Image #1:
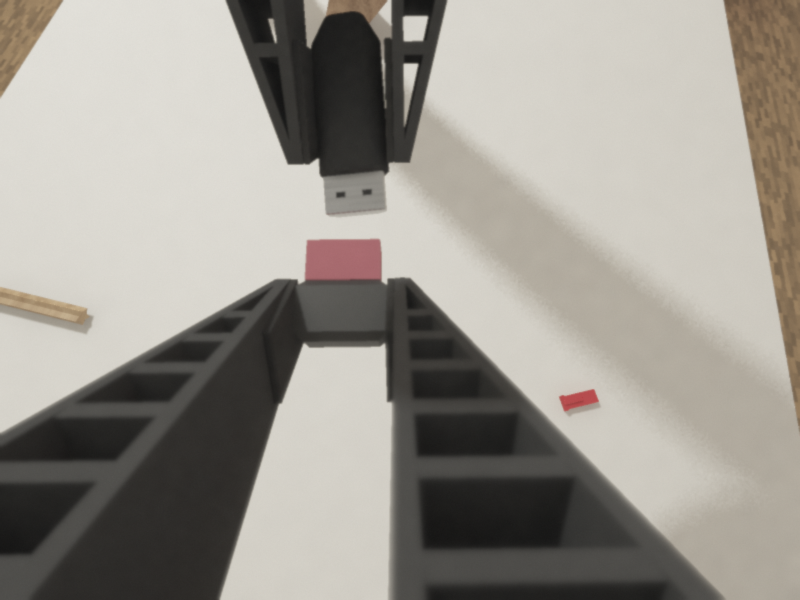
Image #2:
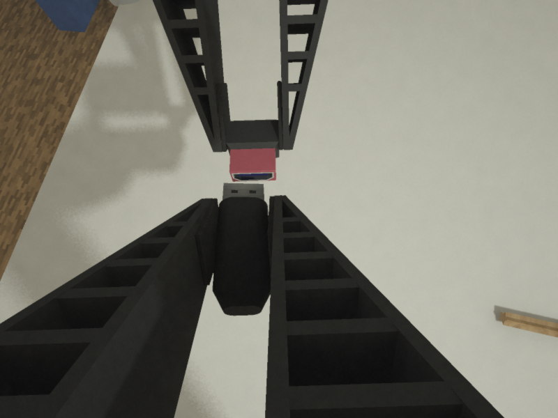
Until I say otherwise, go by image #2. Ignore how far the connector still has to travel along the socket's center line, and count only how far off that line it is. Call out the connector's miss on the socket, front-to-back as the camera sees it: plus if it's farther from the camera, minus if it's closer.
-3.1 mm

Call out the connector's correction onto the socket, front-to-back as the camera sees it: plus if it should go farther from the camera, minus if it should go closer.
+3.1 mm

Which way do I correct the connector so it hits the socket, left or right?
right

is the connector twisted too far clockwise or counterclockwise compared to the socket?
clockwise

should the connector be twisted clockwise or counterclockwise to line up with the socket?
counterclockwise

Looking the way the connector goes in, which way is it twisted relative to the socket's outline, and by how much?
Clockwise, 8°

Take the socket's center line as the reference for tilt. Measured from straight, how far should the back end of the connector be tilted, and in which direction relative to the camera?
17°, away from the camera

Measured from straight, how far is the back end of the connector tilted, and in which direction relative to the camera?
17°, toward the camera

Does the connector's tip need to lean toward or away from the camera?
It needs to lean toward the camera.
